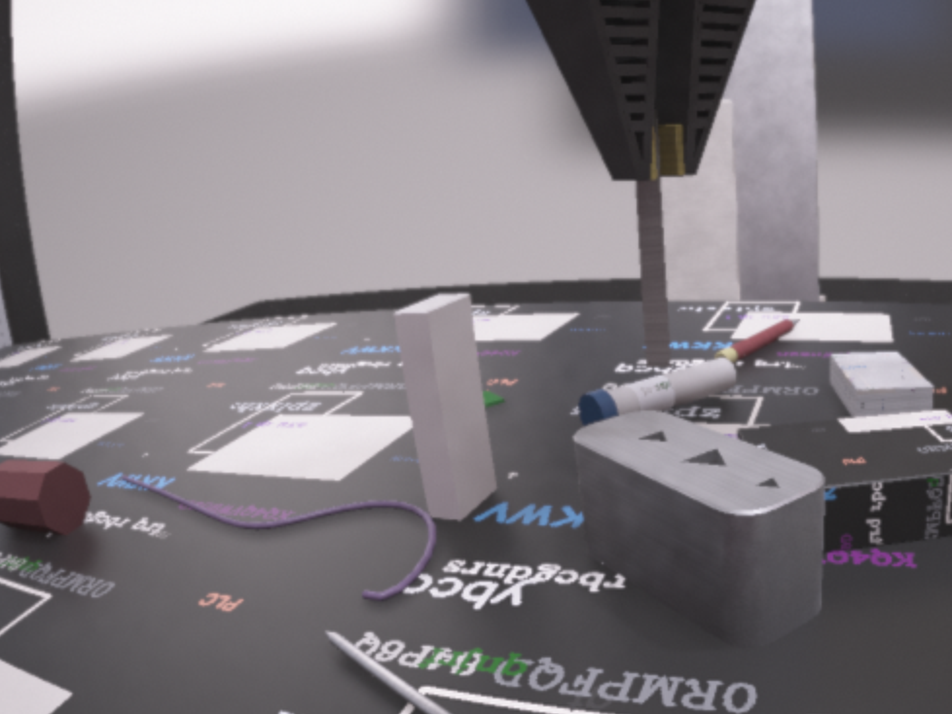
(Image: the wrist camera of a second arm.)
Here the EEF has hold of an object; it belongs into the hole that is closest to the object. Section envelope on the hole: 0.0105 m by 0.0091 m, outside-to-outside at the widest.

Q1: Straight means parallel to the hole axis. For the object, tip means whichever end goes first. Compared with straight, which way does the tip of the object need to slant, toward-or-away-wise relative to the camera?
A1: Away from the camera

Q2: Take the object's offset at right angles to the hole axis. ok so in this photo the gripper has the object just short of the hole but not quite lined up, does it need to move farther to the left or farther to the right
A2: farther to the left

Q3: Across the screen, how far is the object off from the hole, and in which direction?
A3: 3.4 mm to the right
